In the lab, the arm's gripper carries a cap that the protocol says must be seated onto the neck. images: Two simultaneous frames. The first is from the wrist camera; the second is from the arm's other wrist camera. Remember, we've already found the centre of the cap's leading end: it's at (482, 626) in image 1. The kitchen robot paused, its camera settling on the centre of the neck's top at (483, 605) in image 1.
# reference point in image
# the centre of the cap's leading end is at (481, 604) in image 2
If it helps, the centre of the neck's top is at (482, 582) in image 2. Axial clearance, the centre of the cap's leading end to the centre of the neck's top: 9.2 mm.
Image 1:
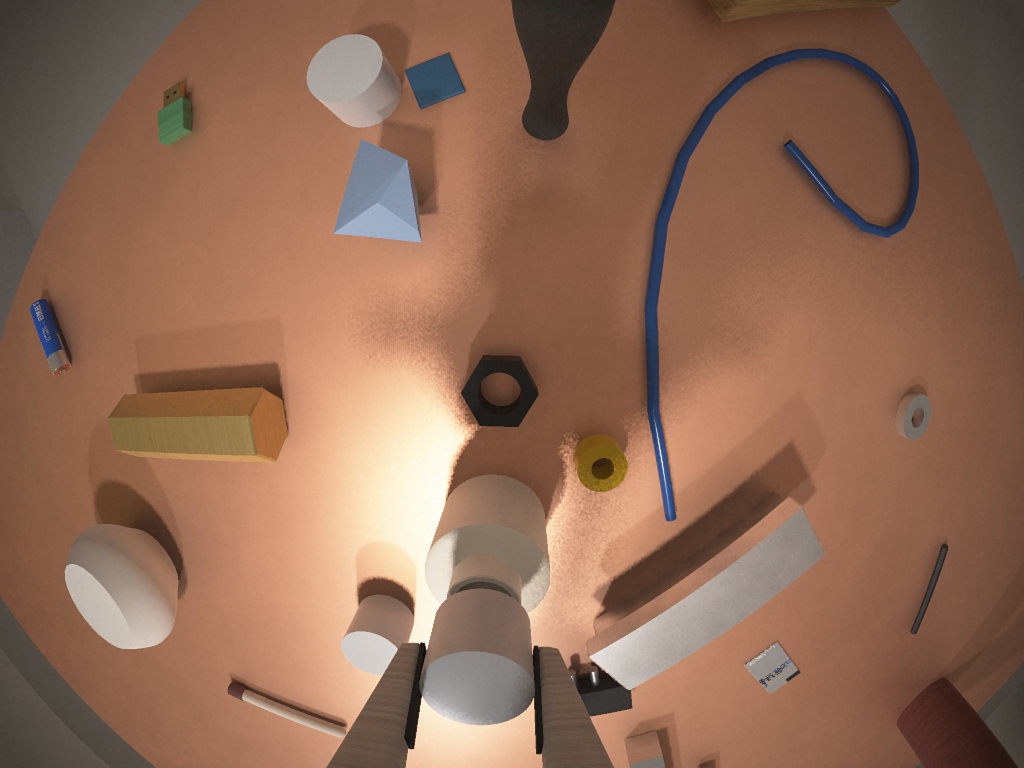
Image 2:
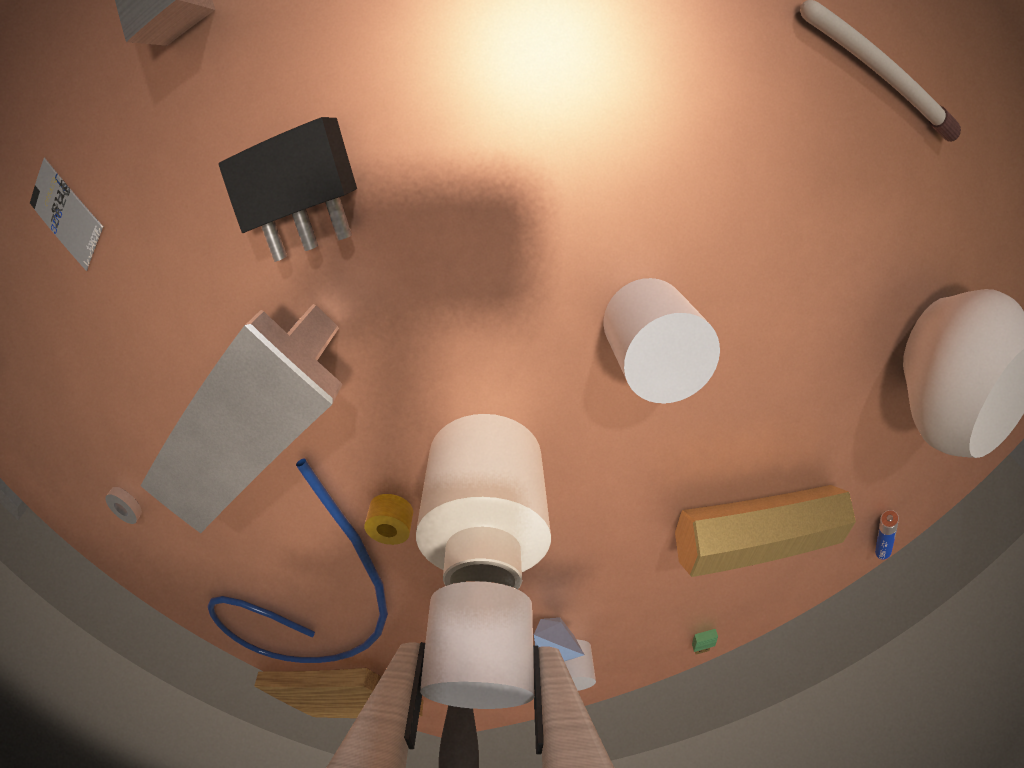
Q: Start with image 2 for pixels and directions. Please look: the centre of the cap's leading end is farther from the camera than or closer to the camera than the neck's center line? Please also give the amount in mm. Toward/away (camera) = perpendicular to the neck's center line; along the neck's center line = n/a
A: 1.4 mm closer
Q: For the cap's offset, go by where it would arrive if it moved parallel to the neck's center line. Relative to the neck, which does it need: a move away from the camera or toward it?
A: away
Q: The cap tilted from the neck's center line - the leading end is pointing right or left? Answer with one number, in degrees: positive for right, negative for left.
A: 1.3
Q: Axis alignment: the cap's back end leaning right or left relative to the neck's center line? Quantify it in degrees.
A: 1.3° left
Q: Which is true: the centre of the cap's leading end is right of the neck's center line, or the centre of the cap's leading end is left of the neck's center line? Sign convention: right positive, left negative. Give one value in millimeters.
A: -0.3
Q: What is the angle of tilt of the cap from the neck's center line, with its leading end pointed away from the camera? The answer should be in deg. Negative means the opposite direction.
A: -3.8
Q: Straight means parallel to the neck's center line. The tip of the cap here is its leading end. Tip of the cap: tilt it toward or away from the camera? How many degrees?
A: Away, 3.8°
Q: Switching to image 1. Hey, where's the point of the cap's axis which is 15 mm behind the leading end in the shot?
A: (479, 656)
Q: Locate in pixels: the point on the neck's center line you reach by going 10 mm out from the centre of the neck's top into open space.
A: (481, 624)
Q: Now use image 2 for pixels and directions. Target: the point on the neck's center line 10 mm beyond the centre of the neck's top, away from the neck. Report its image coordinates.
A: (482, 609)
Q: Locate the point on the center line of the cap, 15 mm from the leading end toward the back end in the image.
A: (479, 649)
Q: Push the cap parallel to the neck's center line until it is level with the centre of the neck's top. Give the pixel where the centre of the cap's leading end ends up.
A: (481, 580)
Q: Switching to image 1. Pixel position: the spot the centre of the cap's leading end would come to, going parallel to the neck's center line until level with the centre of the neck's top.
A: (484, 608)
